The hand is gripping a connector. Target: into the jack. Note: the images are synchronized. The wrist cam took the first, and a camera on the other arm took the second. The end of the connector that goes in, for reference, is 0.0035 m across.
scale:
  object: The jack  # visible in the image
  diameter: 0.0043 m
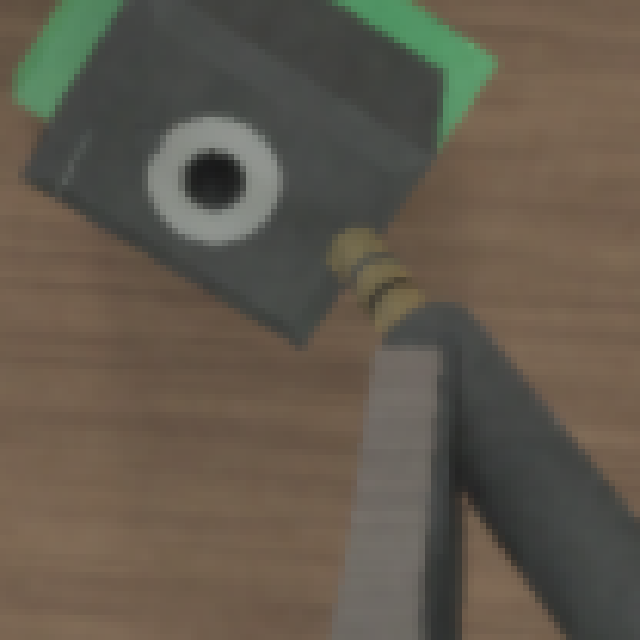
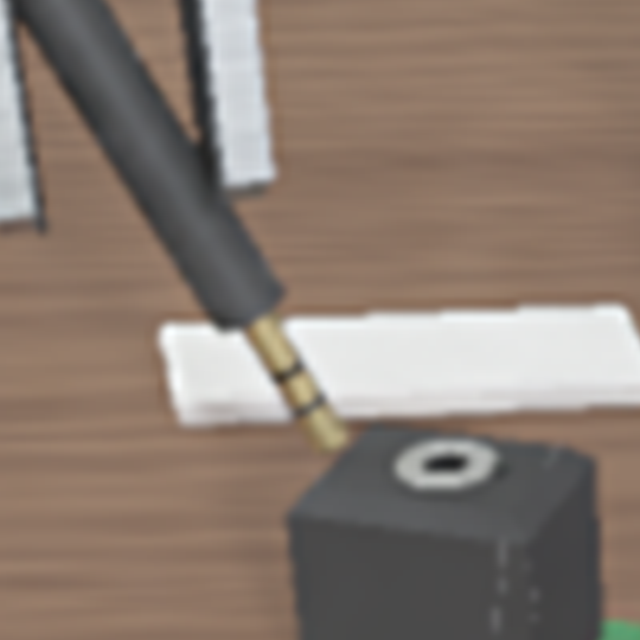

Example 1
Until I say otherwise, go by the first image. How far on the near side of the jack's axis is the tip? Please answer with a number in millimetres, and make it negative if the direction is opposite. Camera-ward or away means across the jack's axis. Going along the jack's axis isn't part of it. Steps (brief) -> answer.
The first image: tip at (352, 248), jack at (213, 180)
The second image: tip at (334, 445), jack at (446, 463)
Let g be the gap along the axis, d the offset away from the first image's camera, and s the offset to the right in the first image
s ≈ 9.7 mm
In the first image it looks 1.3 mm out along the axis: 0.37 g + 0.92 d - 0.07 s = 1.3
In the second image it looks 2.4 mm out along the axis: 0.89 g + 0.44 d + 0.05 s = 2.4
Solving: g = 1.4 mm, d = 1.6 mm
Final answer: -1.6
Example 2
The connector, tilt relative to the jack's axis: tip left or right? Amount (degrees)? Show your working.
Tip at (352, 248)
30 mm back along its center line: (535, 490)
If it were straight, that would be at (309, 459)
The difference has a component of 229.5 px right
At about 18.23 px/mm, that's 229.5 / 18.23 = 12.6 mm
Its tail end leans asin(12.6 / 30) = 25° that way, so its tip points left
Final answer: Left, 25°
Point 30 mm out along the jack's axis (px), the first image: (145, 378)
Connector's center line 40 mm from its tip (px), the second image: (87, 50)
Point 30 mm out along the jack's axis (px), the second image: (420, 128)
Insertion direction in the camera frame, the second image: [0.11, 0.86, 0.49]
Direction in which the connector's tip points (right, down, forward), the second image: [0.52, 0.77, 0.37]
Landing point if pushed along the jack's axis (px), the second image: (335, 458)
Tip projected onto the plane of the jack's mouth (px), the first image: (353, 240)
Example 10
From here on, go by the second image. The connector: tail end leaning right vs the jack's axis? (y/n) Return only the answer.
No
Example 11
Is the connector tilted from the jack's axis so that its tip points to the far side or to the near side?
Near side
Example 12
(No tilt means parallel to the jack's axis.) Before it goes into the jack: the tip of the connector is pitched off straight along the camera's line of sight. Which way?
Toward the lens
